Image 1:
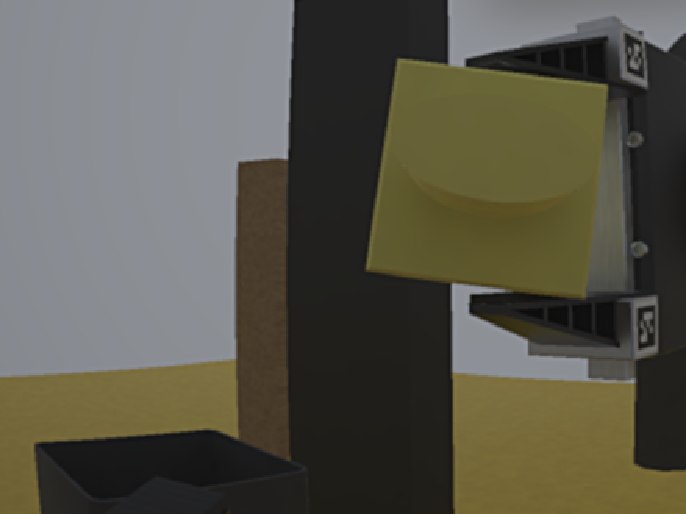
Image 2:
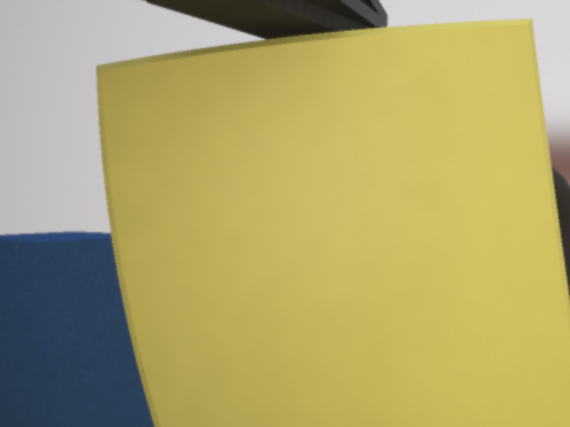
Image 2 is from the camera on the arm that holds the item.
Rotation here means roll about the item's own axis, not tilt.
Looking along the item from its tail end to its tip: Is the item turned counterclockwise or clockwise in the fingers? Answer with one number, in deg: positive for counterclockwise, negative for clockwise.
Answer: 8

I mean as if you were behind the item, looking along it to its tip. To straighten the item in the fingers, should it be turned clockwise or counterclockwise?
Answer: Clockwise
